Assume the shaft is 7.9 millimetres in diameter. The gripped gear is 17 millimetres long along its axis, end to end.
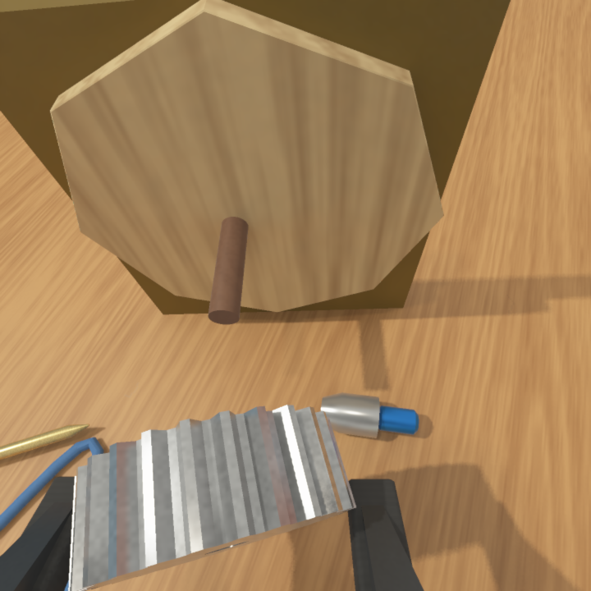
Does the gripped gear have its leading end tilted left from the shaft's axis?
Yes

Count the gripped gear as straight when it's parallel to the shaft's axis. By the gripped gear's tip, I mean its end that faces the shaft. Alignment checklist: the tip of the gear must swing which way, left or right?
right
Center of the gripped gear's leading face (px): [214, 452]
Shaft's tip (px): [223, 317]
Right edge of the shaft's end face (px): [239, 319]
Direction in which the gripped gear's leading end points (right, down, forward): [-0.25, -0.81, 0.53]
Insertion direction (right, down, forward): [0.01, -0.86, 0.52]
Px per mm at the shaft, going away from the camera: 1.8
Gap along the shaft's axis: 31.9 mm
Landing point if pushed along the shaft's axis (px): [229, 318]
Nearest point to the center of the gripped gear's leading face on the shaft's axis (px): [207, 451]
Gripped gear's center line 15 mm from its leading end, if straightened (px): [204, 536]
